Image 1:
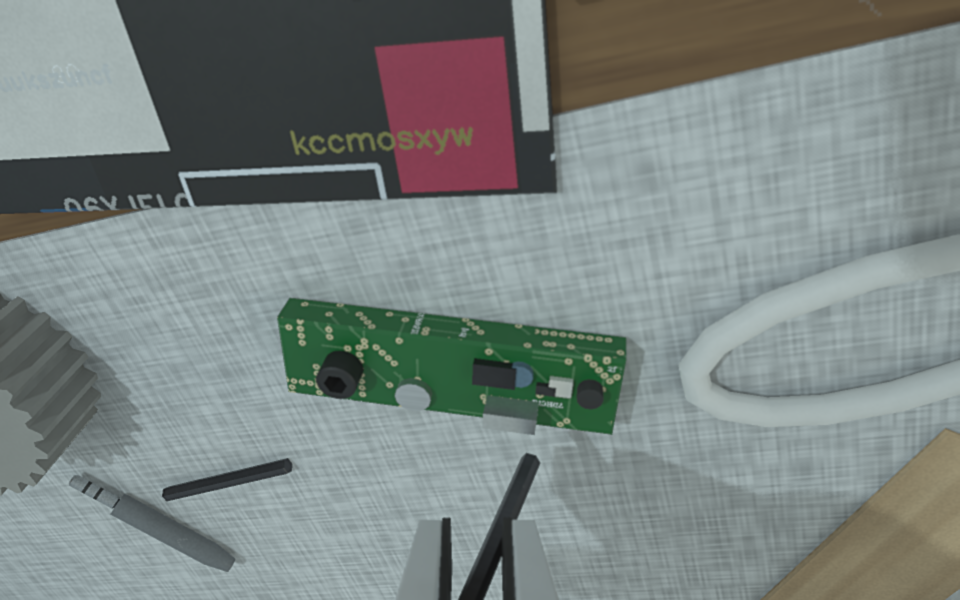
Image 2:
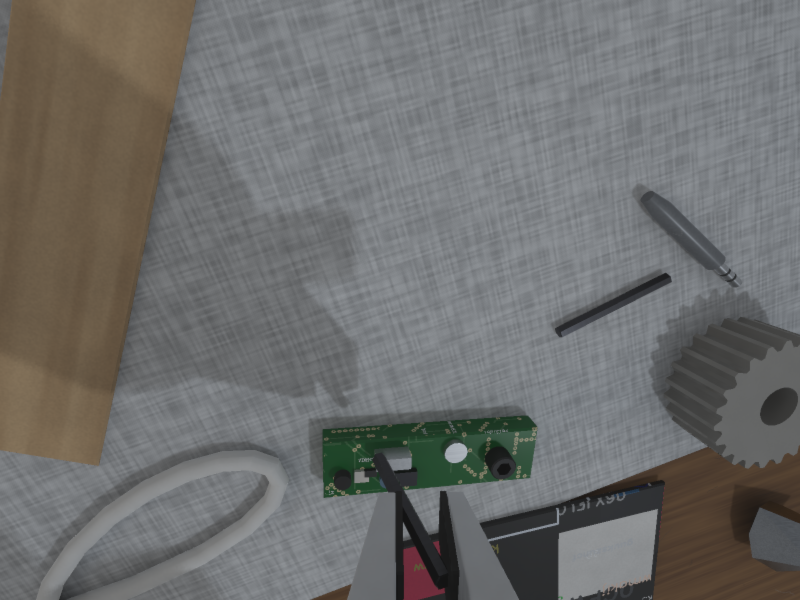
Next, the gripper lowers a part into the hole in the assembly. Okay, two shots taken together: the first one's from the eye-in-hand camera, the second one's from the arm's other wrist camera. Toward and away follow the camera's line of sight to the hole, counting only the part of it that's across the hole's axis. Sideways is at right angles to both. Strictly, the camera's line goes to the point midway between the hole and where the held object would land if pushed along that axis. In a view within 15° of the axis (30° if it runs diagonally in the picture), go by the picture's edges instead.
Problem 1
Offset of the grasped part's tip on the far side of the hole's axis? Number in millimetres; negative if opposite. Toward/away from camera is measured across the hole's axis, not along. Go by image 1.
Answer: 1.8

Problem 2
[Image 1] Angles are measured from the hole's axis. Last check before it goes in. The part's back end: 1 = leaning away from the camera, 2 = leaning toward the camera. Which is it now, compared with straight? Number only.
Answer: 1

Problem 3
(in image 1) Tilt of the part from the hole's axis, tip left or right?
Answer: right

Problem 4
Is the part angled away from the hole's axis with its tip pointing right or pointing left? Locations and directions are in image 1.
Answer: right
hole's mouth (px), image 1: (335, 384)
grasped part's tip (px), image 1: (531, 459)
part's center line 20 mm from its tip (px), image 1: (498, 534)
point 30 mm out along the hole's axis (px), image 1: (281, 496)
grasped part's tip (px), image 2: (378, 457)
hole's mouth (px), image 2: (504, 469)
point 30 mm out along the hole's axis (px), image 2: (550, 547)
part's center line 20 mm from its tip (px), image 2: (403, 506)
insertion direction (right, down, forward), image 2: [-0.17, -0.29, 0.94]
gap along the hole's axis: 3.1 mm
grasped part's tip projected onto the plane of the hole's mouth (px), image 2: (377, 451)
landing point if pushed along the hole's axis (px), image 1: (532, 448)
